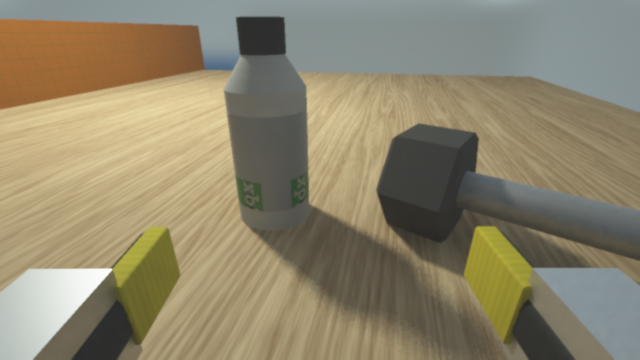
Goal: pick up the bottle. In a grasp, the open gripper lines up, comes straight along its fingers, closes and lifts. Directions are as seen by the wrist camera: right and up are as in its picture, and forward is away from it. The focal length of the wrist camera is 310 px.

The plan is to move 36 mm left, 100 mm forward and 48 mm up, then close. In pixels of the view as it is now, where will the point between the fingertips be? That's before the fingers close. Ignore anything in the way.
[267, 145]

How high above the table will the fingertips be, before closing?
56 mm

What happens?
It's held firmly, and lifts cleanly.

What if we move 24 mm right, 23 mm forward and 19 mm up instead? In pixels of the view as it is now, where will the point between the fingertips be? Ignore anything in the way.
[379, 192]

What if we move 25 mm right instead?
[395, 252]
